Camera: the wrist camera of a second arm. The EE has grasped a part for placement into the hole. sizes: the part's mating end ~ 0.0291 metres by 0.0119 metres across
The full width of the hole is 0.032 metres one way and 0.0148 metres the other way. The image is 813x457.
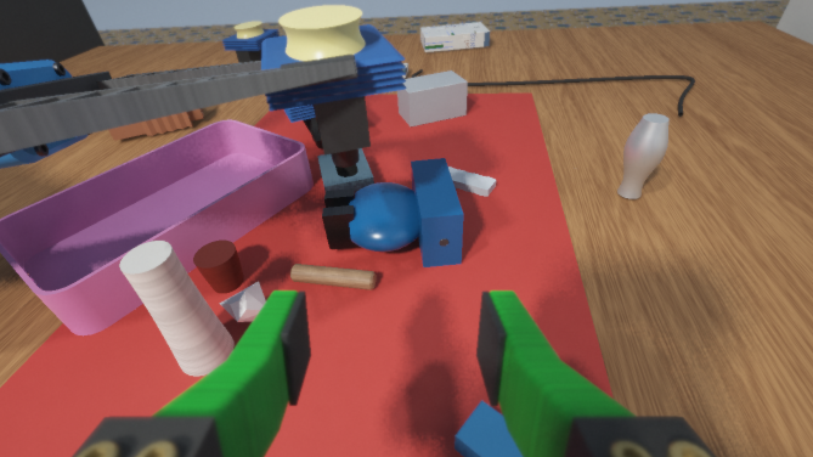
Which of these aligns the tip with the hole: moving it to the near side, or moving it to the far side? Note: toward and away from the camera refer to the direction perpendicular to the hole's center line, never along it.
Far side
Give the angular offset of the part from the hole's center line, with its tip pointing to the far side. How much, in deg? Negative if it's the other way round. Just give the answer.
0
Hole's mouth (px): (345, 165)
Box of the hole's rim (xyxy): [334, 155, 357, 177]
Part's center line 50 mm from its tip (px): (323, 36)
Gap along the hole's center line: 56 mm
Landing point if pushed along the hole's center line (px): (359, 243)
